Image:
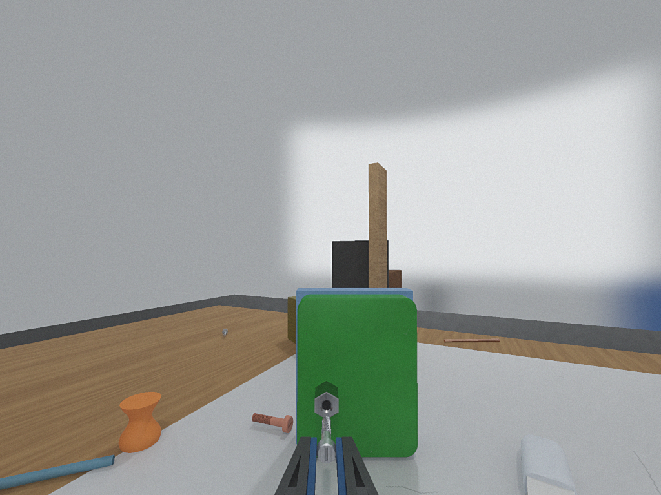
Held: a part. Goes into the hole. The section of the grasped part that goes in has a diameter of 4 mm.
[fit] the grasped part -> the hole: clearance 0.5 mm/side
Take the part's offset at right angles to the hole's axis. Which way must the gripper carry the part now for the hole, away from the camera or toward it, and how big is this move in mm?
Toward the camera, 1.0 mm.

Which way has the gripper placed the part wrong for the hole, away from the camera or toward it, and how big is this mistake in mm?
Away from the camera, 1.0 mm.
